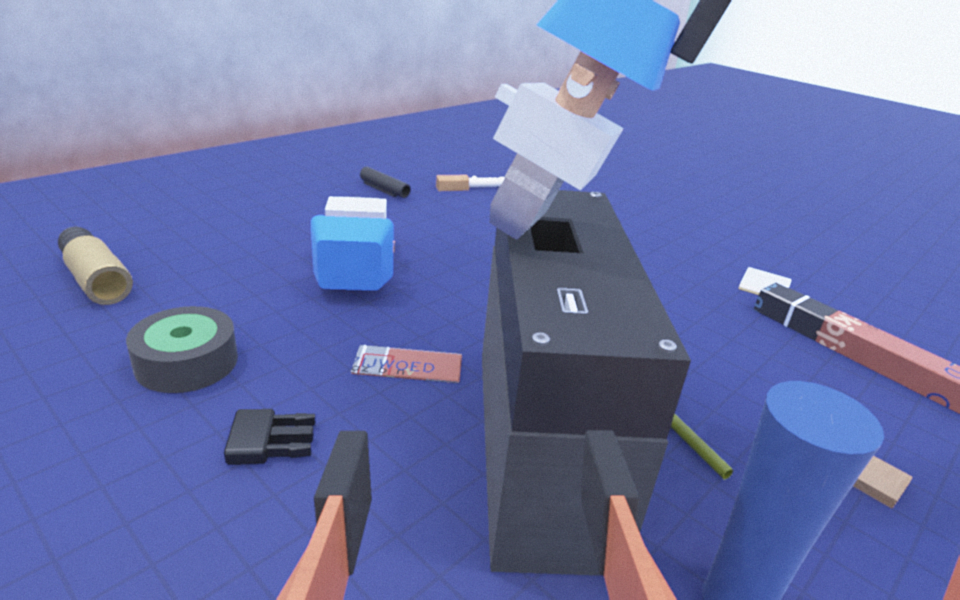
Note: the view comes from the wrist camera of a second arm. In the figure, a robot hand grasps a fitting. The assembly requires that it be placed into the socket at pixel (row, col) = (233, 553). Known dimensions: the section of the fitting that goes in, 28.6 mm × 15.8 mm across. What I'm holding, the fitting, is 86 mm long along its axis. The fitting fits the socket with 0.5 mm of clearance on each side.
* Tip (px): (510, 225)
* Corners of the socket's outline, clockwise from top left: (528, 216), (569, 219), (580, 252), (535, 249)
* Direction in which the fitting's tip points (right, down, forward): [-0.44, 0.79, 0.43]
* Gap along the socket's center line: 4.8 mm
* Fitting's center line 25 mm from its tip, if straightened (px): (518, 160)
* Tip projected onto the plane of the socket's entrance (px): (509, 236)
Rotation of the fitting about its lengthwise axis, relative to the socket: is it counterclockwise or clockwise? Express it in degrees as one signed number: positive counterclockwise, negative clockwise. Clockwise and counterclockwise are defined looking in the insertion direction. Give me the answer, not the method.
-21.7
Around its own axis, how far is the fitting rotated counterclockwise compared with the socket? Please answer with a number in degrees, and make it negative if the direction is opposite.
-21.7
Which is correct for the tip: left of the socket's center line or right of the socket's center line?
Left
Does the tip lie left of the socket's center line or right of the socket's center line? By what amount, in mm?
Left, 16.4 mm
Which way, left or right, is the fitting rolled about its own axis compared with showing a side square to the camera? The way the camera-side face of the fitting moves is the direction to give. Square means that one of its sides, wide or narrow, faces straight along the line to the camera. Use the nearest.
Left
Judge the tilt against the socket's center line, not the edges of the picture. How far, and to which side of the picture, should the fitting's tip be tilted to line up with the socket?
21.1° to the right
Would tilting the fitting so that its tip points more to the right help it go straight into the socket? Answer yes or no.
yes
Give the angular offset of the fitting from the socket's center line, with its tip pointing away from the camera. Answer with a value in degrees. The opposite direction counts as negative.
-5.2
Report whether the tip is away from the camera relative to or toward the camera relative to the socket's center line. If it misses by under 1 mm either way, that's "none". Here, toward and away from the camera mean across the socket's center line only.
Toward
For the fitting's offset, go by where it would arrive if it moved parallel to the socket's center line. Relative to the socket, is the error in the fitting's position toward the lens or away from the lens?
Toward the lens
